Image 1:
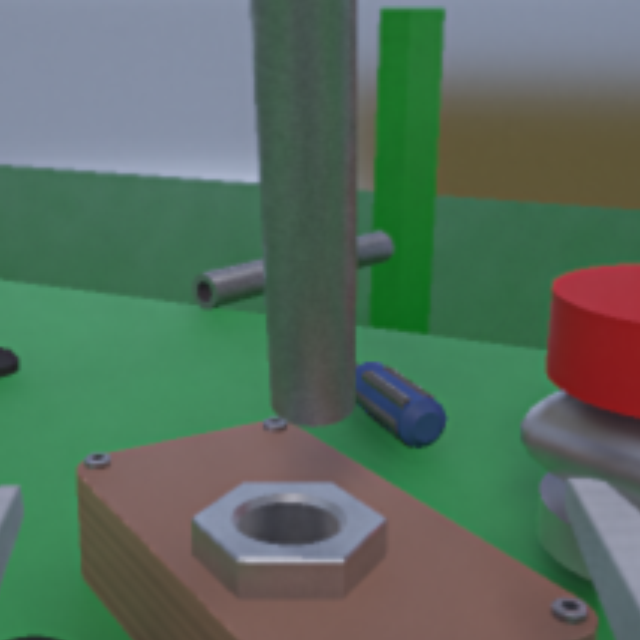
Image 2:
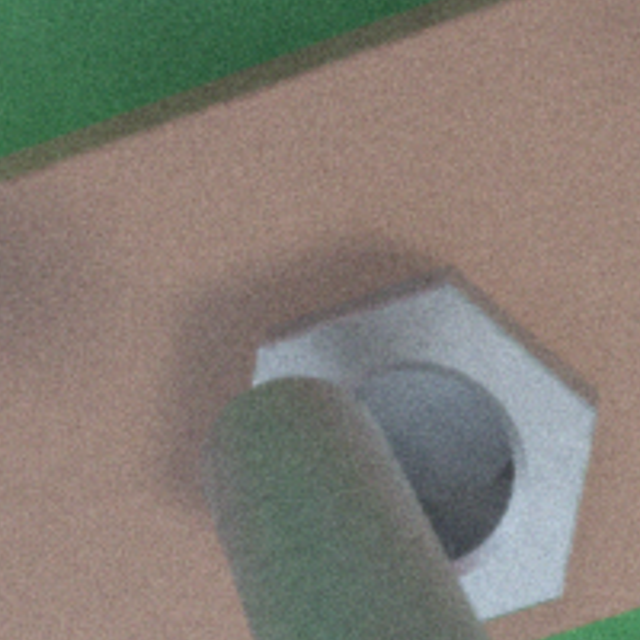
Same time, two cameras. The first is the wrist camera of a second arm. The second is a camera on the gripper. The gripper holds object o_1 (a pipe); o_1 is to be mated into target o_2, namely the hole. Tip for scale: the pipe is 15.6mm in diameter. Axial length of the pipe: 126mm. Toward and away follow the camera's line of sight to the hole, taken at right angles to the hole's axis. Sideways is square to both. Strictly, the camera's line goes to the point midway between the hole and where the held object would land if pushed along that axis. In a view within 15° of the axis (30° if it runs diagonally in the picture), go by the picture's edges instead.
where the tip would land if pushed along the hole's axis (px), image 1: (311, 496)
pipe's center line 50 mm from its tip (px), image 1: (307, 141)
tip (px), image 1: (313, 400)
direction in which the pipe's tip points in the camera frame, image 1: [0.05, 0.83, 0.55]
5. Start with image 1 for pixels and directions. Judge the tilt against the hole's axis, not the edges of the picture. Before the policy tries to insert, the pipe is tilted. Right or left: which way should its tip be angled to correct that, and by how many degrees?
Left, 2 degrees
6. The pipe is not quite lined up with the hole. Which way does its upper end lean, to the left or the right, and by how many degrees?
To the left, 2°
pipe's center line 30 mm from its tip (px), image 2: (356, 612)
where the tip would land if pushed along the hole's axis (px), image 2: (319, 408)
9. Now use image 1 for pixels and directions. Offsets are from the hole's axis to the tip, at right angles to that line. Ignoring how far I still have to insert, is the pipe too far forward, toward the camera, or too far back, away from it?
It's too far back.
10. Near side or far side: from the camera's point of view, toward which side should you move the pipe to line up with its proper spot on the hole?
Near side
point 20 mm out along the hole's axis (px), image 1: (290, 413)
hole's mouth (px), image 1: (289, 518)
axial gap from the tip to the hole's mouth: 19 mm
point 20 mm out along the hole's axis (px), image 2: (393, 541)
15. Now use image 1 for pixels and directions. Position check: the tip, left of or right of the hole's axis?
right
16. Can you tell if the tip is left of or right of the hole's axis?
right
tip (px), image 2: (293, 466)
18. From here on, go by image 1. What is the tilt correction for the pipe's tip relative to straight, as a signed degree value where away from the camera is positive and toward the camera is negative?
-16°
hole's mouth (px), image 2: (412, 475)
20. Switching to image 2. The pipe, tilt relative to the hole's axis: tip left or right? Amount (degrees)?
left, 16 degrees
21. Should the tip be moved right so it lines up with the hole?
yes
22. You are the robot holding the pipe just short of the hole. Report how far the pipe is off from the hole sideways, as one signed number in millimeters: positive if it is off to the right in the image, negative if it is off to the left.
-10 mm
